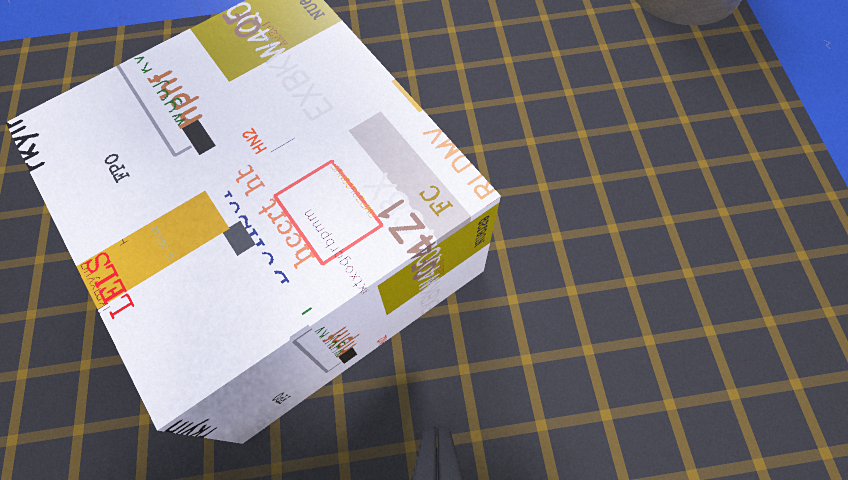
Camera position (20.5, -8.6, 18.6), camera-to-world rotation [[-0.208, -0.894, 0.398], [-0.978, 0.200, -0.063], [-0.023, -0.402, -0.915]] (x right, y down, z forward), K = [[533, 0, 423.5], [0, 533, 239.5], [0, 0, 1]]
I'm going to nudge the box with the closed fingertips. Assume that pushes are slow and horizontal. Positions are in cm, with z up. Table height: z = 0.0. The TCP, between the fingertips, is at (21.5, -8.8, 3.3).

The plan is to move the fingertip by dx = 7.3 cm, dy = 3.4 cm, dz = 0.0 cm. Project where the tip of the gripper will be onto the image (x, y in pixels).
(284, 219)

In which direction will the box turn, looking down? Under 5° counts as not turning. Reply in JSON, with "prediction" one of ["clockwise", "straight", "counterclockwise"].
{"prediction": "straight"}
